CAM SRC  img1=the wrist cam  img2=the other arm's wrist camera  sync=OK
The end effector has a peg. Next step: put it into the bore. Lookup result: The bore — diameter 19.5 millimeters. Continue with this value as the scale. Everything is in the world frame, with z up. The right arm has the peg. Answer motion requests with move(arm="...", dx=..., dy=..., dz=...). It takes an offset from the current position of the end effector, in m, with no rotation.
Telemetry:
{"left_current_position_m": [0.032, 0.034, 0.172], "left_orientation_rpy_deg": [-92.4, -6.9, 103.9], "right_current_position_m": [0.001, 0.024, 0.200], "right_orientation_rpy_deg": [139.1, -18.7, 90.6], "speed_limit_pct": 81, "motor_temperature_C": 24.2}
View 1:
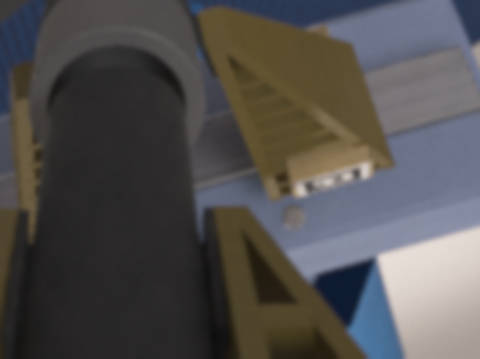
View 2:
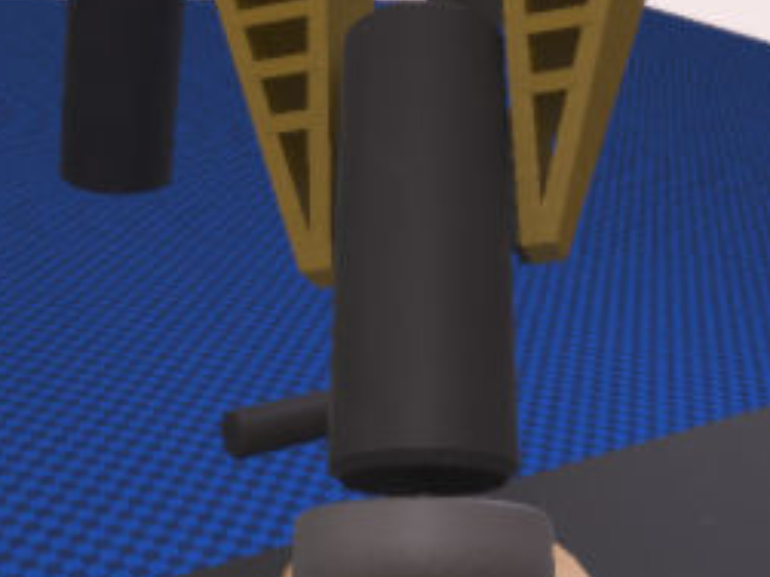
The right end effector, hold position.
move(arm="right", dx=0.000, dy=0.000, dz=0.000)
